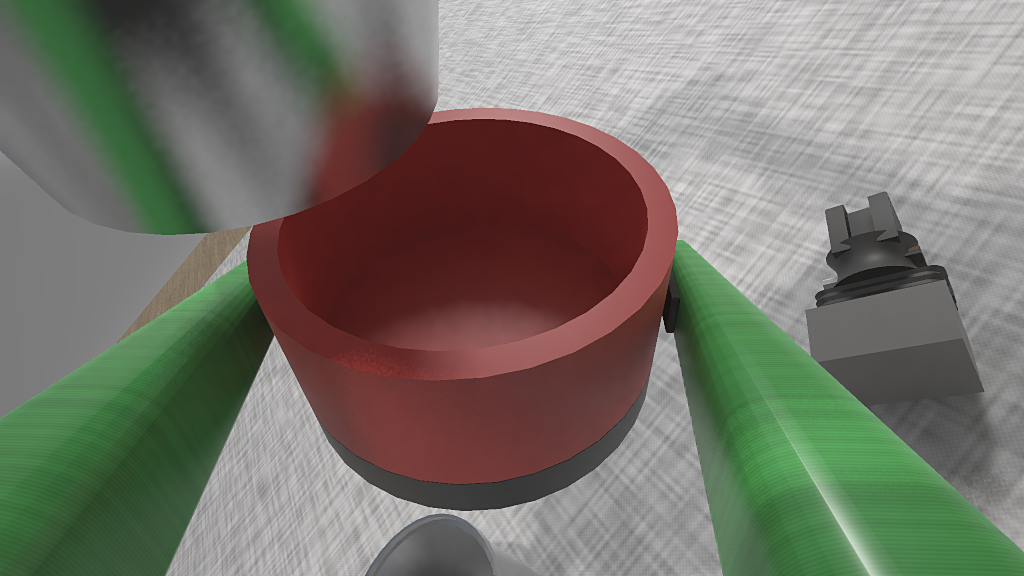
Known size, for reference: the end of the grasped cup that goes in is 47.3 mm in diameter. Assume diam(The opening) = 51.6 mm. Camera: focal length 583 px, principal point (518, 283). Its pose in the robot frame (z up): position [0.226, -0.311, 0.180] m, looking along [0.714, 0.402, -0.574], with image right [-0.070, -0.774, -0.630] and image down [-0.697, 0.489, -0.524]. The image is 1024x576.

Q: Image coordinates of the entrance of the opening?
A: (464, 209)
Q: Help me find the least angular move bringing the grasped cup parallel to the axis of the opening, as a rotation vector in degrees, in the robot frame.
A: [0, 4, 3]
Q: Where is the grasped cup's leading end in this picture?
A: (249, 101)
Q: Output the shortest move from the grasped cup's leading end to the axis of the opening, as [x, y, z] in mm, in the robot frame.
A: [-2.9, -20.0, -15.1]
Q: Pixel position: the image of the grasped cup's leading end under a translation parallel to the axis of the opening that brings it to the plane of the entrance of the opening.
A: (291, 209)
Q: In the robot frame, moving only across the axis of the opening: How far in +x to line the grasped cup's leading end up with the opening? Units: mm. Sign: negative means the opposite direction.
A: -2.9
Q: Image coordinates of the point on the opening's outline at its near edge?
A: (521, 340)
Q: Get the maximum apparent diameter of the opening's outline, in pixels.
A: 371 px
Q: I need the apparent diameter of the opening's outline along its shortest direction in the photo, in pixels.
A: 229 px
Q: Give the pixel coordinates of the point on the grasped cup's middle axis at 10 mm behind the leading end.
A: (215, 22)
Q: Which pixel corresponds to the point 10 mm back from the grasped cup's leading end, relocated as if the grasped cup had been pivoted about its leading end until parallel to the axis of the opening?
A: (217, 19)
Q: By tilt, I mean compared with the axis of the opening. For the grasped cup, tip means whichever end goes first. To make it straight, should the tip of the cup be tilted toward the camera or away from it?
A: The tip should be tilted 4.7° toward the camera.
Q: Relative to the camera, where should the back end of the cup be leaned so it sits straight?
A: Away from the camera
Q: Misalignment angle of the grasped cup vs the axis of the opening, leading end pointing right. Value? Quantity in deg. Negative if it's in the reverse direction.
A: 1.3
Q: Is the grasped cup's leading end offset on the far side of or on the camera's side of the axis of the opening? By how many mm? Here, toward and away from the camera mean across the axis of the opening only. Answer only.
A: far side, 9.0 mm
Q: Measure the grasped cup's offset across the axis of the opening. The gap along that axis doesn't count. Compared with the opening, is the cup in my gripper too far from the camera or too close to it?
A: It's too far from the camera.
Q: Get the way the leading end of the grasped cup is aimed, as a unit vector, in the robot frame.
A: [0.08, 0.60, -0.80]
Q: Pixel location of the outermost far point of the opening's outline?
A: (427, 124)
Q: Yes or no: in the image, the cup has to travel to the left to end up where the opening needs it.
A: No
